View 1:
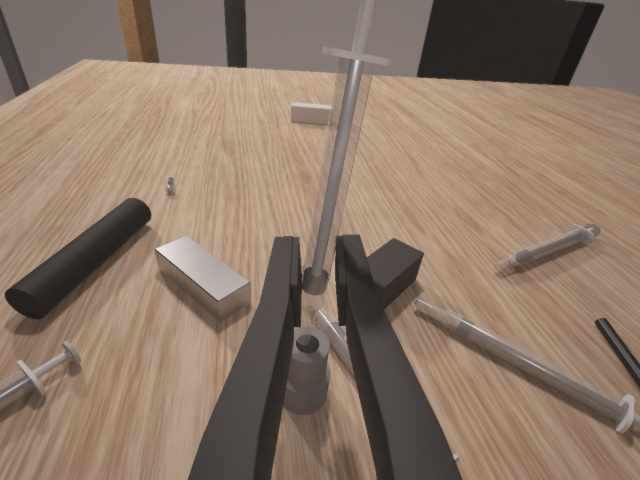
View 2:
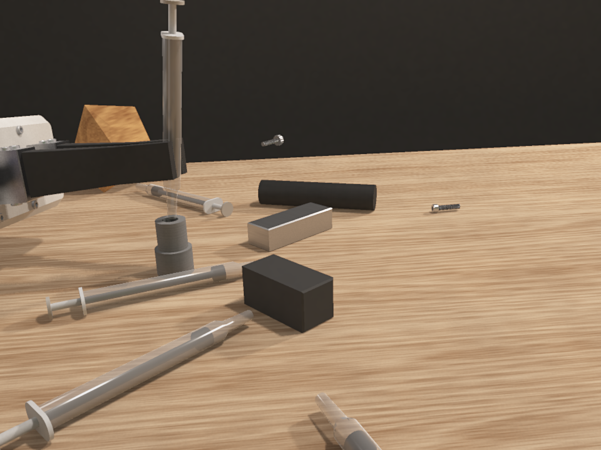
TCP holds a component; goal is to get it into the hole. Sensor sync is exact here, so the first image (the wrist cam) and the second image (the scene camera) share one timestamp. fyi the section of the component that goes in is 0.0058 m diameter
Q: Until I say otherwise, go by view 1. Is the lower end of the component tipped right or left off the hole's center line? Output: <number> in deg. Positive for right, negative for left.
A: -4
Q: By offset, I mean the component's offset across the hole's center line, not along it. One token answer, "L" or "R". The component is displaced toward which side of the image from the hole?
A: L
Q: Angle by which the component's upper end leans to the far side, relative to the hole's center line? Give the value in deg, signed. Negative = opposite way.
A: +8
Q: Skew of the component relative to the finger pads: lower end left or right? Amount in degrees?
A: 11° left
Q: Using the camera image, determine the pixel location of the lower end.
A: x=303, y=340
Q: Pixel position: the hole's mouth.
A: x=307, y=343
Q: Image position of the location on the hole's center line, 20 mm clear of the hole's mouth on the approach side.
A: x=311, y=305
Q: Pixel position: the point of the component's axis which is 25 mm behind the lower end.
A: x=313, y=285
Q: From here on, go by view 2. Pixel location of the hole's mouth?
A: x=170, y=219
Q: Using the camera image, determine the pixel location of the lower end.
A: x=171, y=217
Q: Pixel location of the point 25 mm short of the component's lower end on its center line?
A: x=172, y=174
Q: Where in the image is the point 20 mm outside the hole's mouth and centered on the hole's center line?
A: x=166, y=184
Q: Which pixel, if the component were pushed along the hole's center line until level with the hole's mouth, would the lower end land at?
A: x=172, y=218
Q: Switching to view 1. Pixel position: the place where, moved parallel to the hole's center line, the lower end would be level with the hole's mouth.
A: x=303, y=342
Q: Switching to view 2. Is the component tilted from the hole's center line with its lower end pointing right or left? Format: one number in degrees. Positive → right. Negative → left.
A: -6
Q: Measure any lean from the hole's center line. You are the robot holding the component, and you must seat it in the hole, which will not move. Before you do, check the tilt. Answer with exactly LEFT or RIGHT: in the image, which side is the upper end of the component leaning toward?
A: RIGHT
